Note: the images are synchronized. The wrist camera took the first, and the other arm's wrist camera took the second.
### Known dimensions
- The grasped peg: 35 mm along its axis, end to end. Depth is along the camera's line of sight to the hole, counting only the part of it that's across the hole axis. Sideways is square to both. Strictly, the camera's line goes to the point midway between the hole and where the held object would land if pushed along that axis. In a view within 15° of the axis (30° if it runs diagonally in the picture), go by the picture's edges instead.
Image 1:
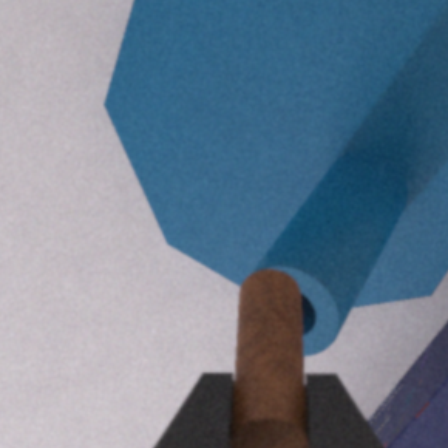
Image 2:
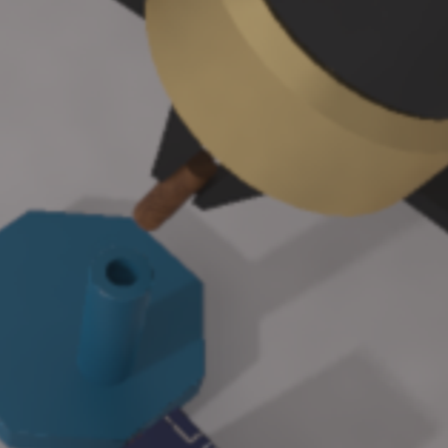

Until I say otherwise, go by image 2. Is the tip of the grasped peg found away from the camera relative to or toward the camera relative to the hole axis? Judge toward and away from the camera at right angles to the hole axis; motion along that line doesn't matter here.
Away
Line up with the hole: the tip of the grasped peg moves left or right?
Left
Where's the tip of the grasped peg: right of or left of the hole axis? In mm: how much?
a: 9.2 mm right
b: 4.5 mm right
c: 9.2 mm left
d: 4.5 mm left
b
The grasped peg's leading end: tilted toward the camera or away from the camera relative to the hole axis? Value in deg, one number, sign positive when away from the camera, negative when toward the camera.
6.4
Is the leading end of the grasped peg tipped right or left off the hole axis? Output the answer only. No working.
Left
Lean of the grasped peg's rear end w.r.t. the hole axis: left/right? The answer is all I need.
Right
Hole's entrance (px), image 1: (289, 312)
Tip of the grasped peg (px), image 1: (269, 295)
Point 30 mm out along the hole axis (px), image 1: (225, 412)
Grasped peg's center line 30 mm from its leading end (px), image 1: (269, 421)
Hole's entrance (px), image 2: (122, 272)
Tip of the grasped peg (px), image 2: (148, 216)
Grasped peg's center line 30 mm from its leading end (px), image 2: (192, 170)
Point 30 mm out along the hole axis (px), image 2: (132, 212)
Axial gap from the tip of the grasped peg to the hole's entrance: 14.4 mm
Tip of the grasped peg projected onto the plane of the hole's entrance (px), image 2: (142, 244)
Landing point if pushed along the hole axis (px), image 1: (298, 253)
